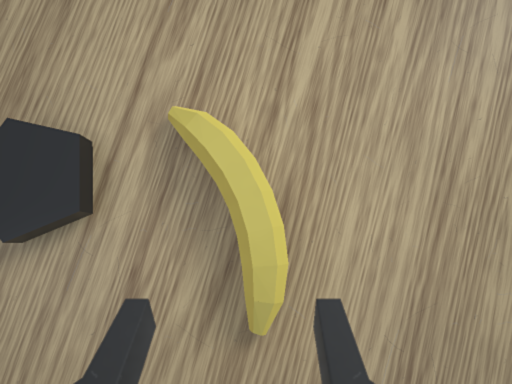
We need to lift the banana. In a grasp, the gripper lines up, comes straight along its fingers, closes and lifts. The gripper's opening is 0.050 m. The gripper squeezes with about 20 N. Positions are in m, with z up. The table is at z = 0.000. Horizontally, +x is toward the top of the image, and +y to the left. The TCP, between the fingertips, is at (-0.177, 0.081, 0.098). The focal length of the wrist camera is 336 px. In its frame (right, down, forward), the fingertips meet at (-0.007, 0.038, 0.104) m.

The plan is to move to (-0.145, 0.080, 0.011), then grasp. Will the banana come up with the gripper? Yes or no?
Yes

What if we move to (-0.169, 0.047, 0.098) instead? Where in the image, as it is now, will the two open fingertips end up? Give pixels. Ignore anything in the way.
(259, 287) and (421, 286)
